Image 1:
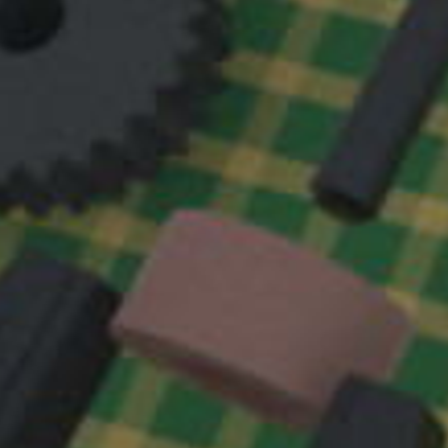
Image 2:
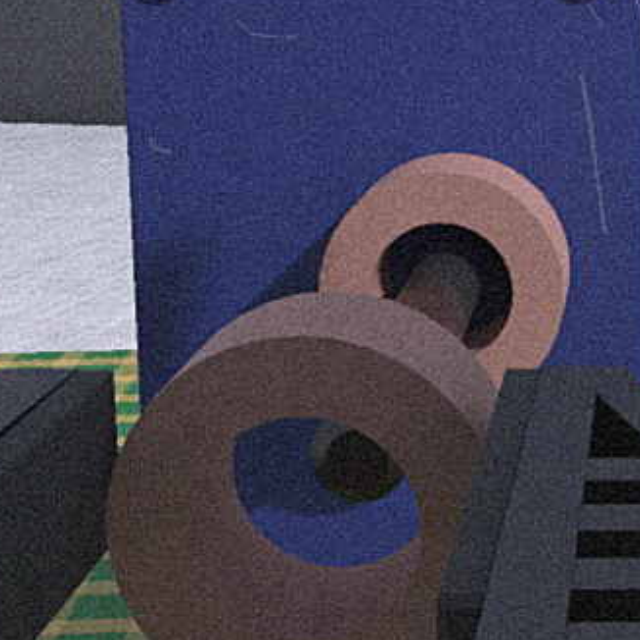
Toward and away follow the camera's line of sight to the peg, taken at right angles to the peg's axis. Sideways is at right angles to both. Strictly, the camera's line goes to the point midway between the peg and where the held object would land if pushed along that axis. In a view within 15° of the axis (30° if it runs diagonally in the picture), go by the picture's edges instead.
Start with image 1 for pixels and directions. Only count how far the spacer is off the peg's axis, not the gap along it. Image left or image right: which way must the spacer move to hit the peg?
Image right
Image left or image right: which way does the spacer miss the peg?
Image left
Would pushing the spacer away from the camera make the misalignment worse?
No
